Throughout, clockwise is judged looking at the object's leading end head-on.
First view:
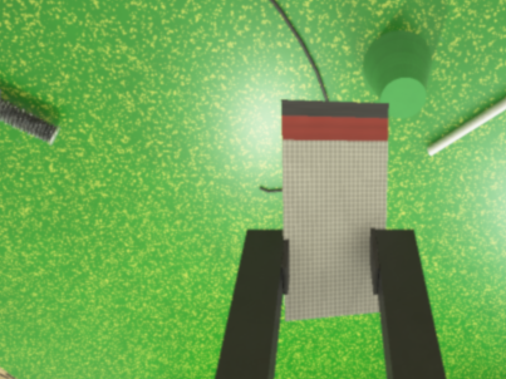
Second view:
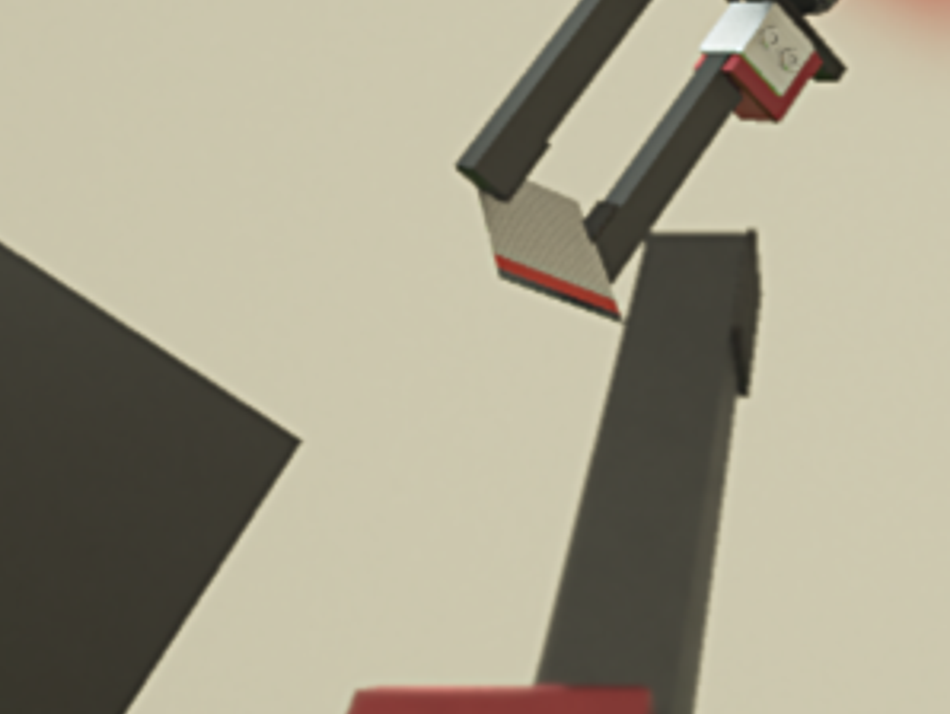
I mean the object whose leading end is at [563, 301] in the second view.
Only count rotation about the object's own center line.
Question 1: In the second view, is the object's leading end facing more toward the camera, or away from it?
Toward
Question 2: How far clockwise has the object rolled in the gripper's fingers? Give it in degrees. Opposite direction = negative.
-18
